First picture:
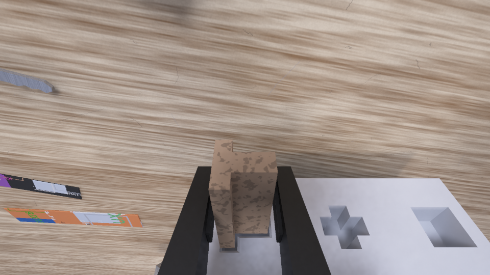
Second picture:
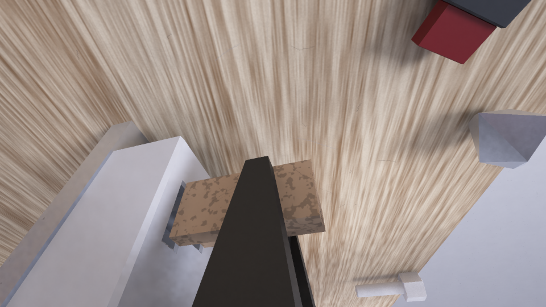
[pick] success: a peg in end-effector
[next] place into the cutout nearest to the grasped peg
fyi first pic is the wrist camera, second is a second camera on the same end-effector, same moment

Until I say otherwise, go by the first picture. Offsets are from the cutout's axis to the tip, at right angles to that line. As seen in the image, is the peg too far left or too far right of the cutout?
Too far left

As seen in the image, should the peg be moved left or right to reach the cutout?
Right

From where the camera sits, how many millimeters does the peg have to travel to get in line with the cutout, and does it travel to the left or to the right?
0.9 mm, to the right
